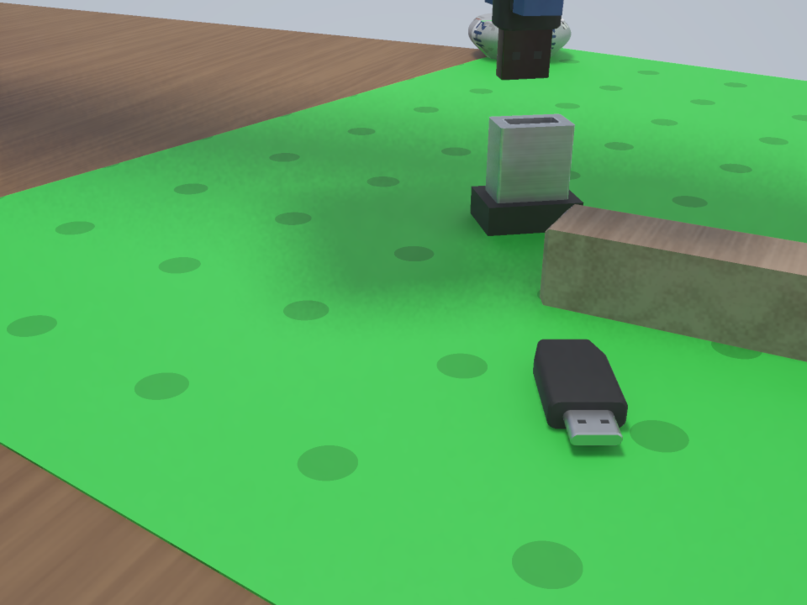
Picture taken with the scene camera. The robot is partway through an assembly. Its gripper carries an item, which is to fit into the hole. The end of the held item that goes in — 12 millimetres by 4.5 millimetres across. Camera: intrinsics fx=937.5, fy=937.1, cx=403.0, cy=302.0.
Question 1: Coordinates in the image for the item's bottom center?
(522, 77)
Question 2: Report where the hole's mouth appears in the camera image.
(531, 120)
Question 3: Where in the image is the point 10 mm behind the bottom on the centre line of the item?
(525, 34)
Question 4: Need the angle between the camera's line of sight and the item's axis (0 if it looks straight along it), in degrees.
75°
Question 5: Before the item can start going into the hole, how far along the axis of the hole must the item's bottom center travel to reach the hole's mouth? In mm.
11 mm
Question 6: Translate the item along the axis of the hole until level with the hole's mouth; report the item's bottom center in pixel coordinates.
(519, 120)
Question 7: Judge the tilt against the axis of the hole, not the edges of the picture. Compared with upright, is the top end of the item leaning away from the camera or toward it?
toward
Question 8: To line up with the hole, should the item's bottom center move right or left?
right
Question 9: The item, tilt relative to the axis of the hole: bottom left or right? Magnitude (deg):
0°
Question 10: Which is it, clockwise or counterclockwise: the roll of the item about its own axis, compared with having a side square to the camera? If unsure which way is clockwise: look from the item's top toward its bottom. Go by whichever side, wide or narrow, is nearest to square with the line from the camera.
counterclockwise
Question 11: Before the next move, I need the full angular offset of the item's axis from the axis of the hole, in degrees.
3°
